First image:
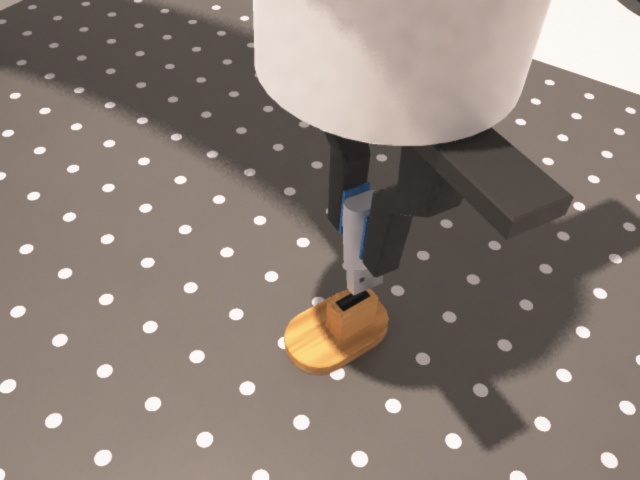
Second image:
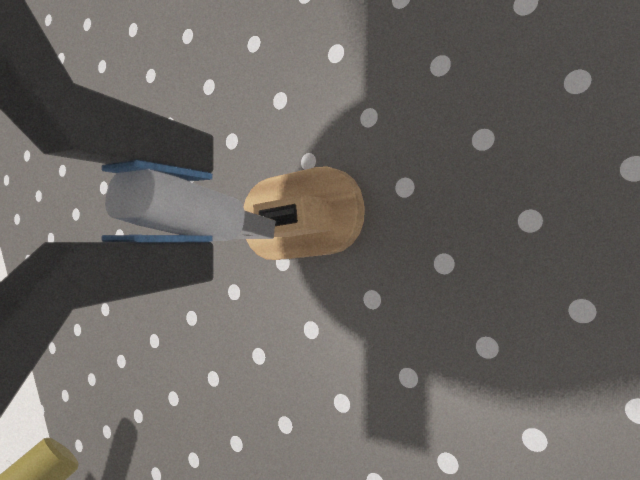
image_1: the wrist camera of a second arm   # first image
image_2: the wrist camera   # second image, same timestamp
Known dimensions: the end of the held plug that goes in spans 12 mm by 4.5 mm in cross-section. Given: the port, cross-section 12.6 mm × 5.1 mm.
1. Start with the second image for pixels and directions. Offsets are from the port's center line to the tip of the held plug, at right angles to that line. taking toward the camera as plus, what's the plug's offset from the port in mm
+1.7 mm
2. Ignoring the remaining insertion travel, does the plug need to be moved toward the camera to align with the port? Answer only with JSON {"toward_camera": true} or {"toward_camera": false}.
{"toward_camera": false}
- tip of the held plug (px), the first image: [365, 285]
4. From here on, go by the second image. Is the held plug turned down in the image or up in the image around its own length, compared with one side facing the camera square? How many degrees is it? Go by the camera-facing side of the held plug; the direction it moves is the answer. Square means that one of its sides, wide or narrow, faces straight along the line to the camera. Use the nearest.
up, 13°
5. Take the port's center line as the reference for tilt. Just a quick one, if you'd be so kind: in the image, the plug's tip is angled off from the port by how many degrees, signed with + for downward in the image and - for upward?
+10°
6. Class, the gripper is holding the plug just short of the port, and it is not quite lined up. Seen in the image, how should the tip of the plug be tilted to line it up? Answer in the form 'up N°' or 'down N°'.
up 10°
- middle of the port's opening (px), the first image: [353, 299]
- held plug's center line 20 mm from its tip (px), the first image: [365, 240]
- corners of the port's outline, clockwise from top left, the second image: [258, 210], [296, 203], [298, 222], [259, 228]
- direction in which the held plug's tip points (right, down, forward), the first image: [0.04, 0.78, 0.63]
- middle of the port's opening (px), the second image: [277, 216]
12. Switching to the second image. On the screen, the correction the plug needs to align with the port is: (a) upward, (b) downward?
(a) upward
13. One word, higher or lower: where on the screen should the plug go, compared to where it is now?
higher
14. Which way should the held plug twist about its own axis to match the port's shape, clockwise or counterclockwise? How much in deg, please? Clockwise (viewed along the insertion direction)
counterclockwise, 6°
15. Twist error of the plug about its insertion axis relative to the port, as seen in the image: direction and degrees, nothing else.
clockwise 6°
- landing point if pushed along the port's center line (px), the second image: [282, 230]
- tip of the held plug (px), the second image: [255, 230]
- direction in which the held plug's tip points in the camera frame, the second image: [0.51, 0.16, 0.84]
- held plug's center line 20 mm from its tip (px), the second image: [193, 212]
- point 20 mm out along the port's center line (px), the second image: [224, 212]
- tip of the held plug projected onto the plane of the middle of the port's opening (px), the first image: [362, 305]
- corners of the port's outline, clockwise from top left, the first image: [334, 302], [362, 286], [371, 295], [343, 311]
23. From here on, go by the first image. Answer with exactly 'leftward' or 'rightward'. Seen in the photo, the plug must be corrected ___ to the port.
leftward
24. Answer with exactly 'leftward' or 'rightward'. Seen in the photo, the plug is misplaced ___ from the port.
rightward
